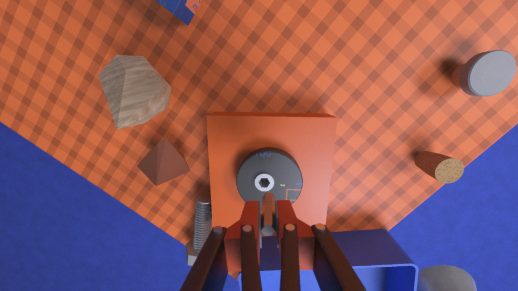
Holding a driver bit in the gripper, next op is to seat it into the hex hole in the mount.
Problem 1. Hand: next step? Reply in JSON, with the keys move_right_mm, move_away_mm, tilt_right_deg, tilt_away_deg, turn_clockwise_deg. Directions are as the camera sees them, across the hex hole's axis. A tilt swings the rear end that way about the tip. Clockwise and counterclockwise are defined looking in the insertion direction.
{"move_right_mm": -4.3, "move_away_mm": 3.5, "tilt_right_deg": 0, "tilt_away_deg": -7, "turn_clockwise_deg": 3}
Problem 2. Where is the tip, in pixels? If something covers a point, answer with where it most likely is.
(269,196)
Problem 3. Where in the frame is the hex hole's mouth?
(264,182)
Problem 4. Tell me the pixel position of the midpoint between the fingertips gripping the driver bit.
(268,214)
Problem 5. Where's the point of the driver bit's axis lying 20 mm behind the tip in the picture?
(268,215)
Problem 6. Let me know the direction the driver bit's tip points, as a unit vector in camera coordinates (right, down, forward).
[0.06, -0.37, 0.93]
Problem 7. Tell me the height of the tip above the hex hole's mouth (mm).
30.3
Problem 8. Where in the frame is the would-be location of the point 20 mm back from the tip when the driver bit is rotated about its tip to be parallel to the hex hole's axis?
(268,212)
